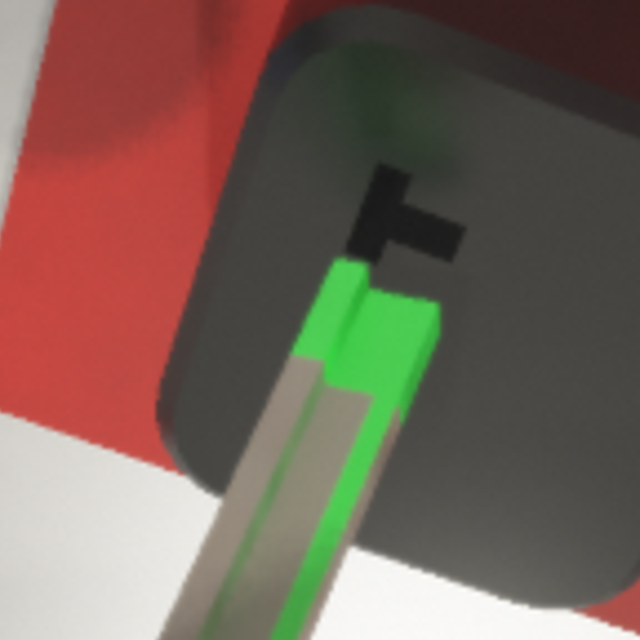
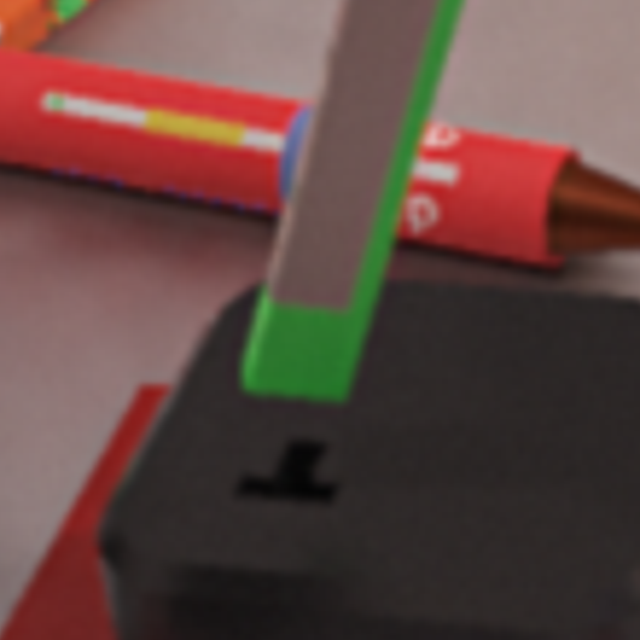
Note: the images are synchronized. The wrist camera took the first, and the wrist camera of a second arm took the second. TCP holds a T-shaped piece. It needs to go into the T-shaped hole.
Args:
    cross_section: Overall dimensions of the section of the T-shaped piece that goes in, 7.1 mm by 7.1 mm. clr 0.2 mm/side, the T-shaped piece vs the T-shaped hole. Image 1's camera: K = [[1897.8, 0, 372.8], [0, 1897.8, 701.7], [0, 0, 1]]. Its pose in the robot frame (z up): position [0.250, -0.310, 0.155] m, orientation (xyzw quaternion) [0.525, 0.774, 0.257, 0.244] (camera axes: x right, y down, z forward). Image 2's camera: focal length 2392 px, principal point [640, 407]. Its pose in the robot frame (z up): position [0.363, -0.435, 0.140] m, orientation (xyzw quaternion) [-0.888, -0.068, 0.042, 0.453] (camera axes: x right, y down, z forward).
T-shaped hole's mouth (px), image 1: [409, 226]
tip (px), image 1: [390, 305]
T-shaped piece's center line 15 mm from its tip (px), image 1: [317, 469]
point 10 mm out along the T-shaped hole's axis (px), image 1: [396, 296]
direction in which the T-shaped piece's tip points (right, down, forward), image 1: [0.31, -0.80, 0.51]
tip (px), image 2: [292, 362]
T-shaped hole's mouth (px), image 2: [296, 469]
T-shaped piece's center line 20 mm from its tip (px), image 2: [349, 157]
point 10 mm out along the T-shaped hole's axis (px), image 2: [282, 360]
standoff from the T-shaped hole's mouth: 10 mm
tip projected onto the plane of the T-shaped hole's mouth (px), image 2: [305, 472]
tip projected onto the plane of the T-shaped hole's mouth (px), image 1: [404, 235]
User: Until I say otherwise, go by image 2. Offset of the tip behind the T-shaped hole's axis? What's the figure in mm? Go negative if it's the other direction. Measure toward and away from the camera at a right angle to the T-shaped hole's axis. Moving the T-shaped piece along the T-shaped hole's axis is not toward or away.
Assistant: 0
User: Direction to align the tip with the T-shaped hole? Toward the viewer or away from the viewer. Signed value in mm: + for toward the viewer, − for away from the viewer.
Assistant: 0
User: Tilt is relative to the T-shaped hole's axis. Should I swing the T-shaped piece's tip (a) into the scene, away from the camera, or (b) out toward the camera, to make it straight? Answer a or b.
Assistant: b
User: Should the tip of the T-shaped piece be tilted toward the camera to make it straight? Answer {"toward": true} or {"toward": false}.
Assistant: {"toward": true}
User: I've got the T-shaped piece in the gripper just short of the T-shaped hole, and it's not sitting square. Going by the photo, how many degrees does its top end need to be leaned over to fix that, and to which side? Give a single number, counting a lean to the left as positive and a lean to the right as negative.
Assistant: 15°
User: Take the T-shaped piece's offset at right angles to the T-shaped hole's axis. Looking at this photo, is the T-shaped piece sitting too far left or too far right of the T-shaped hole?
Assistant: It's sitting too far right.
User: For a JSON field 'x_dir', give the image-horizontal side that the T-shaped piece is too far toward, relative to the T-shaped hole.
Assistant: right
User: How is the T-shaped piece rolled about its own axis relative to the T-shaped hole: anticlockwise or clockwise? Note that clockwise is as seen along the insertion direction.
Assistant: anticlockwise
